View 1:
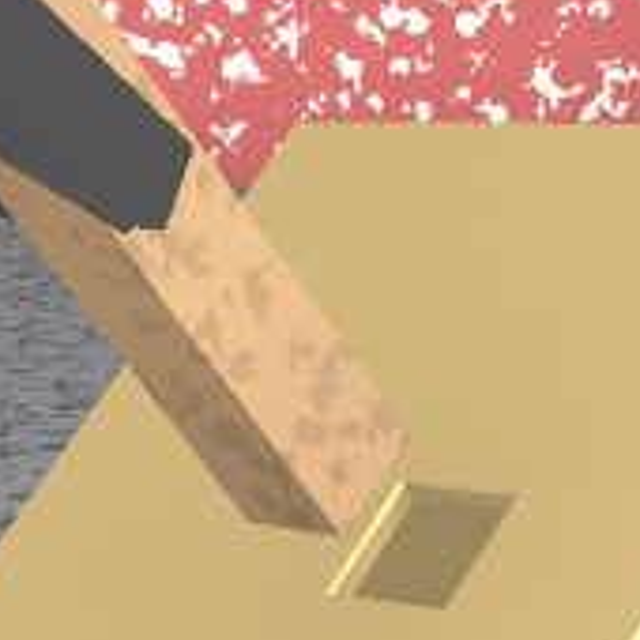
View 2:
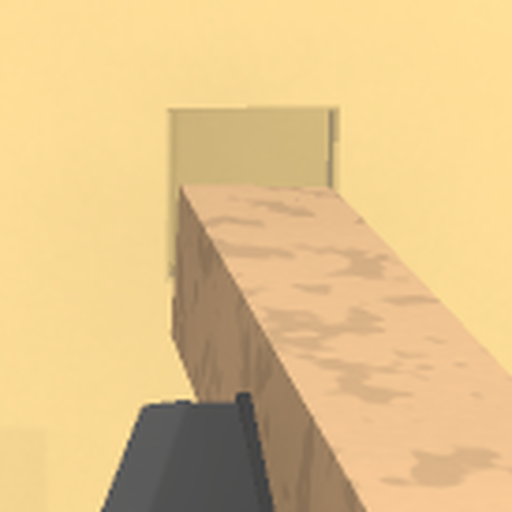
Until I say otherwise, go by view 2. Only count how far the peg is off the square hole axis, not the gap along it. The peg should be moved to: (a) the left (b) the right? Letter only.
b

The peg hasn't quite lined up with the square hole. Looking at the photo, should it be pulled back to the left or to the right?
It should be pulled back to the right.

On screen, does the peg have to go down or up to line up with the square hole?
Up

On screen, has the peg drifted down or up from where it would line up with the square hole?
Down

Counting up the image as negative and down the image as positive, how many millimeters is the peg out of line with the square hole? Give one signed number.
+2.7 mm

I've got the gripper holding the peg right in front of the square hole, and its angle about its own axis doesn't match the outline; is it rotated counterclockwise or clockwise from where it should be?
It's rotated 3° clockwise from where it should be.

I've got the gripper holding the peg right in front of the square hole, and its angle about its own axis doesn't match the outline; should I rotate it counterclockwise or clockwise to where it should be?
Rotate it 3° counterclockwise.

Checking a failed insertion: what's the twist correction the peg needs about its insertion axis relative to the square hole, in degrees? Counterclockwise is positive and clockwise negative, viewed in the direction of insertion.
3°
